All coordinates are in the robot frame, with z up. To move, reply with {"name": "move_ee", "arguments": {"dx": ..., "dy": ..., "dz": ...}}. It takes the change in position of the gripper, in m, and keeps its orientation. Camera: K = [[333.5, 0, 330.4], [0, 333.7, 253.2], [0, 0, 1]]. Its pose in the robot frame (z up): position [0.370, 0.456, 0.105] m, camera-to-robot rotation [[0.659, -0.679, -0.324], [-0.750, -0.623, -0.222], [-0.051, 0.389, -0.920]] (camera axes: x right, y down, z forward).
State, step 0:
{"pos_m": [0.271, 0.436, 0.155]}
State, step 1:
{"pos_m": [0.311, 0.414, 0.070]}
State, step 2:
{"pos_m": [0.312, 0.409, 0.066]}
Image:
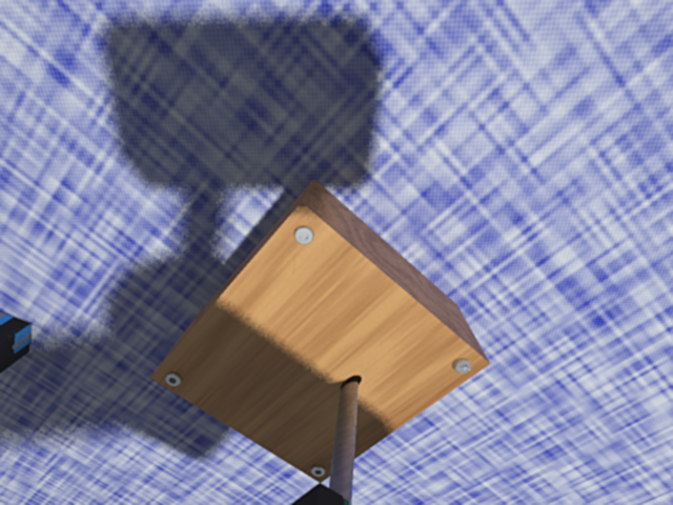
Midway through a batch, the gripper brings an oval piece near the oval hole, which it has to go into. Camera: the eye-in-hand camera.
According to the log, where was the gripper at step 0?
[0.271, 0.436, 0.155]

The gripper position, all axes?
[0.312, 0.409, 0.066]

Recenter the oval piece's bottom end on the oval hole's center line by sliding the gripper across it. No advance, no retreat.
{"name": "move_ee", "arguments": {"dx": 0.001, "dy": 0.000, "dz": 0.000}}
